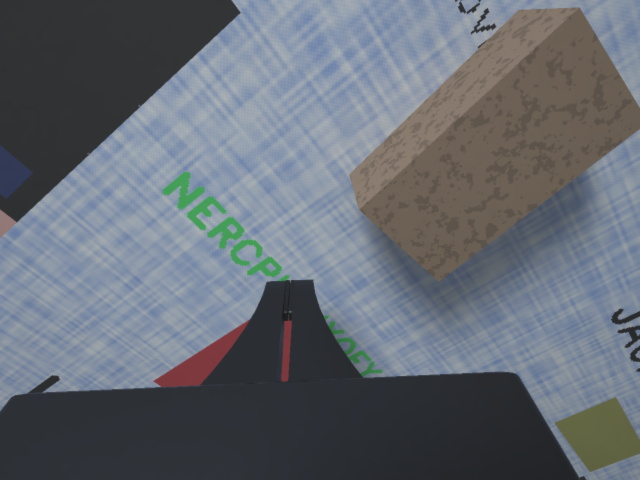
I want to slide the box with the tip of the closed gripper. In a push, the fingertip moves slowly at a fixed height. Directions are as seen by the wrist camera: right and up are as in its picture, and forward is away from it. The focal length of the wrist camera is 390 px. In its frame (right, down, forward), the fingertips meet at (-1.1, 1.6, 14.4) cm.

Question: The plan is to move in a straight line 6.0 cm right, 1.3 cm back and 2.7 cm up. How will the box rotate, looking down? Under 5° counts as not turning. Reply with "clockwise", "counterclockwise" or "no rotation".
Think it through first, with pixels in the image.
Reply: The push goes from (290, 284) to (465, 207).
In the image, it goes mostly right.
The center of mass is at (476, 152). Projected to the push's height, it's at (483, 157).
The push's line passes below the center of mass.
Pushing right, below the center of mass, turns it counterclockwise.
Answer: counterclockwise

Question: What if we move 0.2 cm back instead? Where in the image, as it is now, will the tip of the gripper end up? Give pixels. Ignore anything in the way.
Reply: (290, 284)

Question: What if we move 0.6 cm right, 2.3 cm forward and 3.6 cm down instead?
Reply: (309, 362)
